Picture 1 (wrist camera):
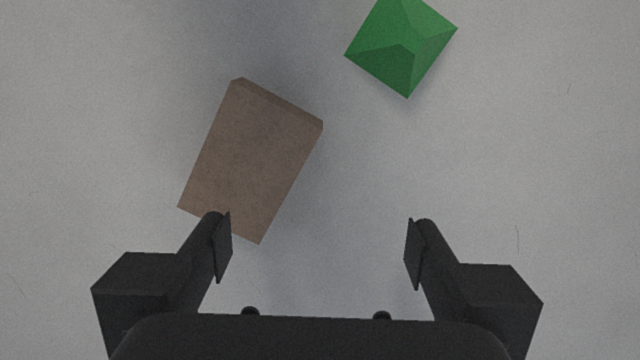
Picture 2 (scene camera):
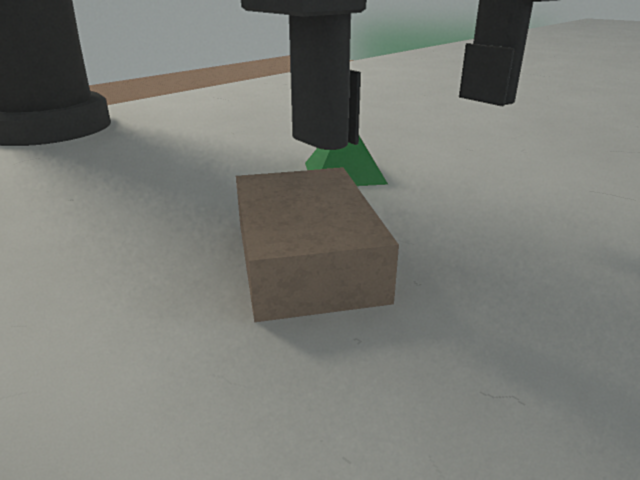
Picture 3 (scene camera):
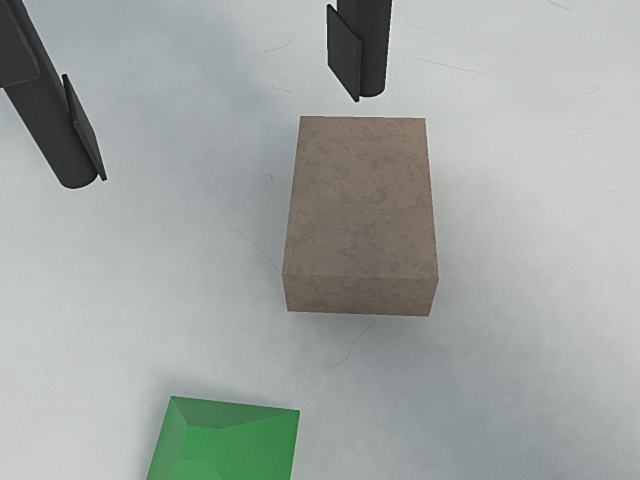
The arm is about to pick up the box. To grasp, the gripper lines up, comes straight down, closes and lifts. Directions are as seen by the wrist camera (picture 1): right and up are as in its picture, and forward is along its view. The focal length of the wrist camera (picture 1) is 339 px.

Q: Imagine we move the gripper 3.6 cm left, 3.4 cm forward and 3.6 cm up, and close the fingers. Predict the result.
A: It's held firmly, and lifts cleanly.

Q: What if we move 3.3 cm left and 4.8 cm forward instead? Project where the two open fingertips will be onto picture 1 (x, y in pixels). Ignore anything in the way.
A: (196, 220) and (328, 224)

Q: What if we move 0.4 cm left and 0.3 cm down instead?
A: (222, 239) and (396, 245)
